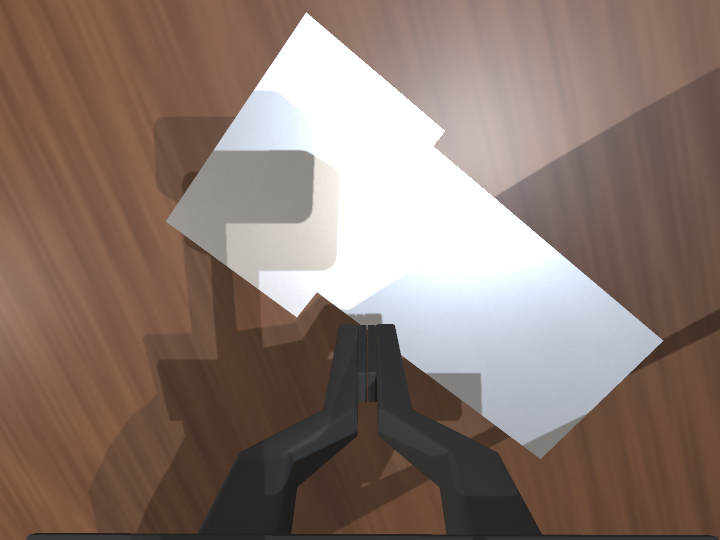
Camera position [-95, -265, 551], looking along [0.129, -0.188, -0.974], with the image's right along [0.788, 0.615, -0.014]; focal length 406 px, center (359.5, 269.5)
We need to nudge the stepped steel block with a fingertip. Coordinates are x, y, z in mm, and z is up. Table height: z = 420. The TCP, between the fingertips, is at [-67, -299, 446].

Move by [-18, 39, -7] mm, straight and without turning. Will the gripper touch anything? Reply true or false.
true
